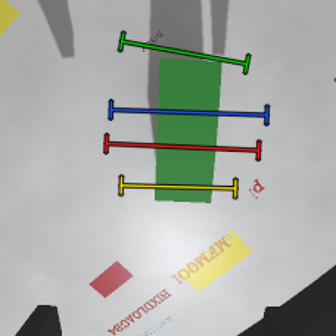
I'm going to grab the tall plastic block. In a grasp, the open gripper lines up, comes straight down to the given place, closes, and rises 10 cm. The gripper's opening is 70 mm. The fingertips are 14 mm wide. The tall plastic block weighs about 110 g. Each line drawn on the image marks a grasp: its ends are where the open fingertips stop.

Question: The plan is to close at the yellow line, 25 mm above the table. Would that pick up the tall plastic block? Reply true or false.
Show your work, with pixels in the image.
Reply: Open fingertips: (121, 185) and (235, 188)
Way in: clear.
The fingers overlap it by 44 mm from their tips.
Width at the pads: 27 mm
Once gripped, the pads press on it head-on.
Weight: about 110 g
Center of mass: (182, 123), 34 mm horizontally from the middle of where it's gripped
The pads can hold that.
Answer: true
